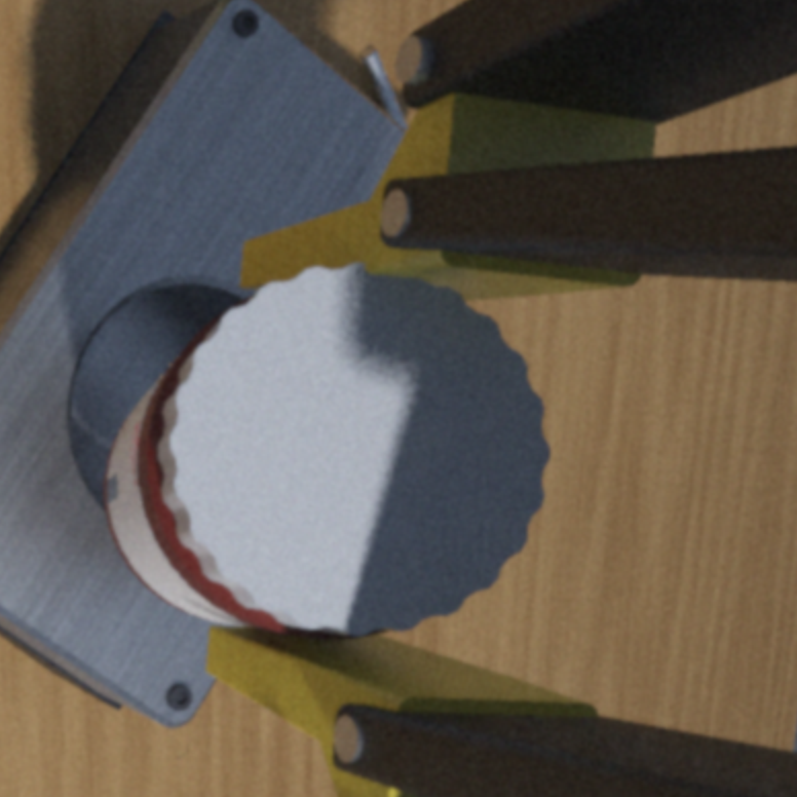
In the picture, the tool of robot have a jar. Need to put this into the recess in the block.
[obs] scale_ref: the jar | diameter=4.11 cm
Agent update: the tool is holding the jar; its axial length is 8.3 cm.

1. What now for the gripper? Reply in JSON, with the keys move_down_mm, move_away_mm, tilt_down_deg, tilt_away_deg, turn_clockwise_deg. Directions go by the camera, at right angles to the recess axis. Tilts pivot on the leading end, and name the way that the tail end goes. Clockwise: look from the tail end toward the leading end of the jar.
{"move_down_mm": -12.5, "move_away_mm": 0.5, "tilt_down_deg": 6, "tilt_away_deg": 20, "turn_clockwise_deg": 0}

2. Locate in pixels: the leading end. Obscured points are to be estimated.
(232, 492)

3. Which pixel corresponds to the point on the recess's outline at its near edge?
(75, 397)

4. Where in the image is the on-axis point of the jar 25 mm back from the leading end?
(260, 482)

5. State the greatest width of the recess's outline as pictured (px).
256

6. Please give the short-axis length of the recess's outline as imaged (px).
231

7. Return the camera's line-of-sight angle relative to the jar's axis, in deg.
9.6

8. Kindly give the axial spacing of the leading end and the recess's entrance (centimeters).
1.72

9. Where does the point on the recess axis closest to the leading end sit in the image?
(244, 415)

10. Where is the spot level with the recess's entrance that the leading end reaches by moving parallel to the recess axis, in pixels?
(182, 484)

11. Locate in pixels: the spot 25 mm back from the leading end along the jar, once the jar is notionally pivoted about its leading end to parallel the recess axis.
(317, 507)

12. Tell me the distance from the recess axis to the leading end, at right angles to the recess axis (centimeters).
1.25

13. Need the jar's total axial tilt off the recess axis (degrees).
21.1
